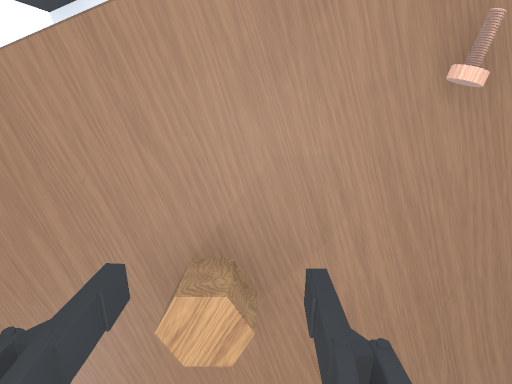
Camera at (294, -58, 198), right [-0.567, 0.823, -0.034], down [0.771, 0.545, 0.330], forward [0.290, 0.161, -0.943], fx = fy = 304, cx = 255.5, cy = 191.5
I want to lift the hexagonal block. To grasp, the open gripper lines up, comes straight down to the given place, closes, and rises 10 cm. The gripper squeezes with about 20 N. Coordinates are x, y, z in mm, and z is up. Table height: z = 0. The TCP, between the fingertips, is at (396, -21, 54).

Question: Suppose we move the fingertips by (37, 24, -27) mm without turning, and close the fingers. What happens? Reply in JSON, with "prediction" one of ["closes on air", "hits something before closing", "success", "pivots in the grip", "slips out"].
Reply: {"prediction": "success"}

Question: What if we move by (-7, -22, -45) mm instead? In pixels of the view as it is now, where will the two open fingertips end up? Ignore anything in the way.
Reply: (132, 218) and (277, 221)

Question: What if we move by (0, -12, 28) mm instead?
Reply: (79, 305) and (291, 311)
